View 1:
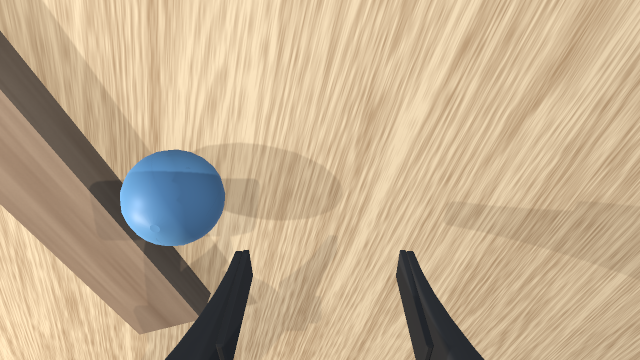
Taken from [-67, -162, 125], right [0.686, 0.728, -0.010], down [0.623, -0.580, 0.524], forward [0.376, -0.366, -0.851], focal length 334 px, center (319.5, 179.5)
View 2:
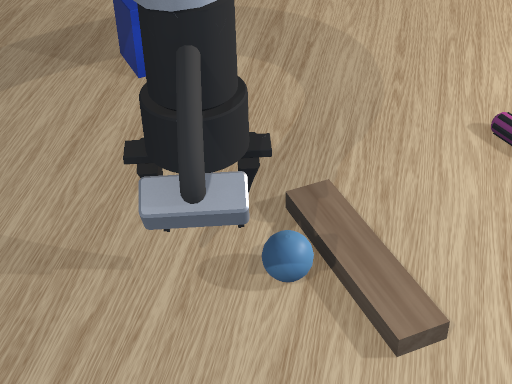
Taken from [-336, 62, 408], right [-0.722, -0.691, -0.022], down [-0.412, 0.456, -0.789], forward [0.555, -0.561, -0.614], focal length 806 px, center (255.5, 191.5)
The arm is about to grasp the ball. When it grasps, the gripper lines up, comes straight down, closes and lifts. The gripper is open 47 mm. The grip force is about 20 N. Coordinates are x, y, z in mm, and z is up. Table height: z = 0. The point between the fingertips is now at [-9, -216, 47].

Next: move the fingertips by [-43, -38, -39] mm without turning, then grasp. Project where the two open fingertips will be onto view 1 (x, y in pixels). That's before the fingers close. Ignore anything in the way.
[129, 182] and [243, 182]

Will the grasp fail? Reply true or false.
false
